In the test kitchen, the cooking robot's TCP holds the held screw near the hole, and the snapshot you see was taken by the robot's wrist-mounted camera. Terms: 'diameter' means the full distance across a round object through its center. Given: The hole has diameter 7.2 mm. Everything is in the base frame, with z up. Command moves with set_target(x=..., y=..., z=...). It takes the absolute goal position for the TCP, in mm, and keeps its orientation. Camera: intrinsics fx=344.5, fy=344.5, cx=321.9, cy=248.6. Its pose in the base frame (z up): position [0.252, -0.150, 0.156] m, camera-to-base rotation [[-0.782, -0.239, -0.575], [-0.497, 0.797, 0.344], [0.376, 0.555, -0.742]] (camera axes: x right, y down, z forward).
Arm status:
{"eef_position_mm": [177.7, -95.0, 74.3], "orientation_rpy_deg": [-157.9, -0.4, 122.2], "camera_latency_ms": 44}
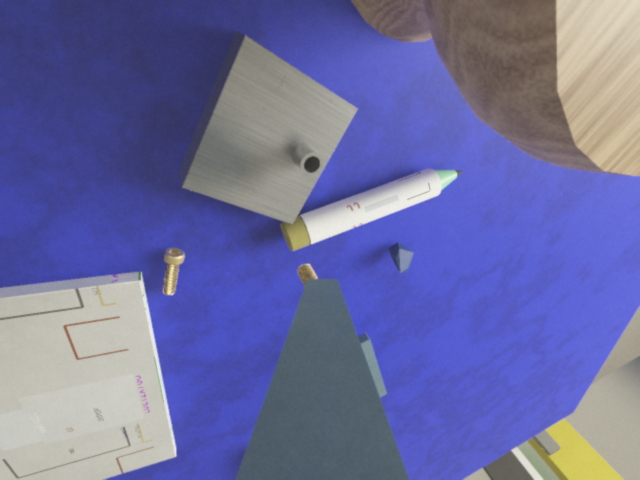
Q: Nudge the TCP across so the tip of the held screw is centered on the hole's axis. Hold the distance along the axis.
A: set_target(x=181.0, y=-127.6, z=74.3)

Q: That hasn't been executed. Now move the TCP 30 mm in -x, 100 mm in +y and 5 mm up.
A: set_target(x=147.7, y=5.0, z=79.3)

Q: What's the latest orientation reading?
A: [-157.9, -0.4, 122.2]
